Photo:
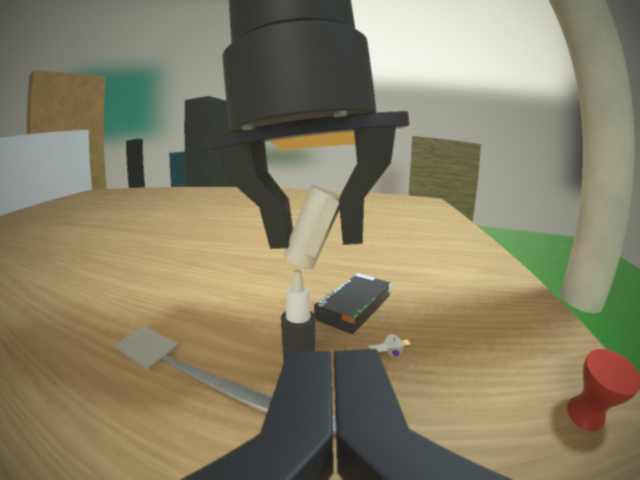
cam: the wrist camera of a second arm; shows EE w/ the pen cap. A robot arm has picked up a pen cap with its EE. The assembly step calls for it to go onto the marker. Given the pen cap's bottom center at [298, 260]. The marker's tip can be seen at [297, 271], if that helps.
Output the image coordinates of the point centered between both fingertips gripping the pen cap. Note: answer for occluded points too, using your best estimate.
[317, 241]
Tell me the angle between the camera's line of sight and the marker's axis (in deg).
65.7
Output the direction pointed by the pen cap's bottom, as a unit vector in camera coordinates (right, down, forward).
[-0.38, 0.89, 0.26]
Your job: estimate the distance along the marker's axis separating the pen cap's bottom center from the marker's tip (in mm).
4.2
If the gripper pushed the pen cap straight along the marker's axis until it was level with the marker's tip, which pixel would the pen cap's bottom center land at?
[298, 268]
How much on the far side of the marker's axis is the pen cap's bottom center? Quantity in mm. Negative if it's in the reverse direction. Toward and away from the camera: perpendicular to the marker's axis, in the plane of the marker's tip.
2.7
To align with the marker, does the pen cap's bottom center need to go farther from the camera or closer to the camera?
Closer
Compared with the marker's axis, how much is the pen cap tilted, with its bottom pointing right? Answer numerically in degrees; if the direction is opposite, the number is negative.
-21.4
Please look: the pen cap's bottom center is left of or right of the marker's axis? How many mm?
0.6 mm right
